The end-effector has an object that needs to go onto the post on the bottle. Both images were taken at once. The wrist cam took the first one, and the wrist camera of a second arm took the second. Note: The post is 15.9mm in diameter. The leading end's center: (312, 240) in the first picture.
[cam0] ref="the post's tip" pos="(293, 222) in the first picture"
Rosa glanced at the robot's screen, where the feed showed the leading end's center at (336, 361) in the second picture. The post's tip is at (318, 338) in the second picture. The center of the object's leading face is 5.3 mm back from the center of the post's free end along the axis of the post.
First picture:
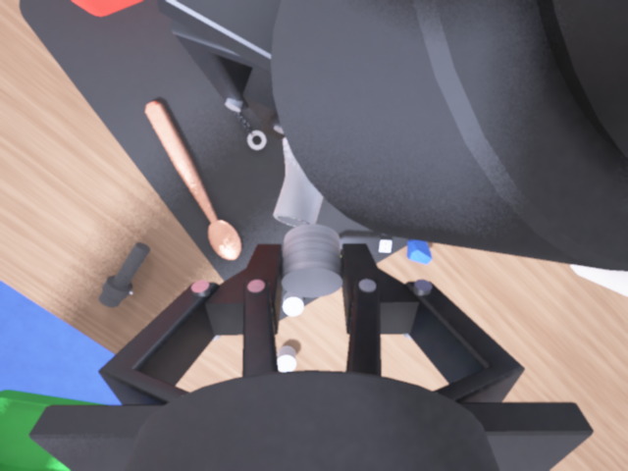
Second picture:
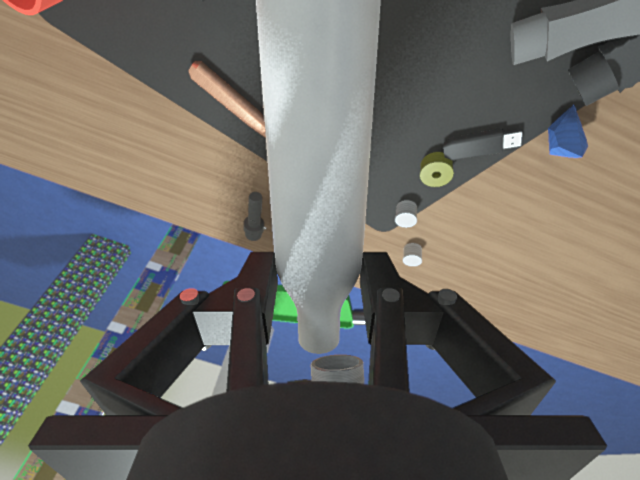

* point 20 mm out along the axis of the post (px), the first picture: (277, 273)
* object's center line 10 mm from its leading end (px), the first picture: (312, 264)
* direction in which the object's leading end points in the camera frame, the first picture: [-0.01, -0.80, 0.61]
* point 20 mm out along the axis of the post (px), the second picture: (319, 374)
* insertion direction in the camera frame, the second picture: [0.00, -0.89, -0.46]
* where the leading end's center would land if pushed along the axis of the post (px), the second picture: (337, 351)
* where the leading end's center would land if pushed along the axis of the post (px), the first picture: (316, 226)
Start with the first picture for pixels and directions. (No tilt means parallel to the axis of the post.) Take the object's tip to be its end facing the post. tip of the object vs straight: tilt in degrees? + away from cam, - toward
+28°
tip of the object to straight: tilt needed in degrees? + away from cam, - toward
-28°
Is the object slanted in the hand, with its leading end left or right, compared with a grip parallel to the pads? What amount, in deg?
0°
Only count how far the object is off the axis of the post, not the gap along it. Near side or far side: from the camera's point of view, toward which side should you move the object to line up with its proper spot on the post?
Far side
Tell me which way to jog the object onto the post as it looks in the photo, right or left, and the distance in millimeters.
Left, 8.5 millimeters
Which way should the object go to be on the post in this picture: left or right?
left
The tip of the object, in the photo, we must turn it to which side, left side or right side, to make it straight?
right
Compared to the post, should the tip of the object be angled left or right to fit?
Right.
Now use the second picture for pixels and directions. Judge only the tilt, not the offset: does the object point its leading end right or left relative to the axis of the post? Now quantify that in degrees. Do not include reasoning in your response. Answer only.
4° left
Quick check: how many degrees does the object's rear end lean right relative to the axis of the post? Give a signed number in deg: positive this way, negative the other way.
4
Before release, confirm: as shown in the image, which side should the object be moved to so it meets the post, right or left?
Left
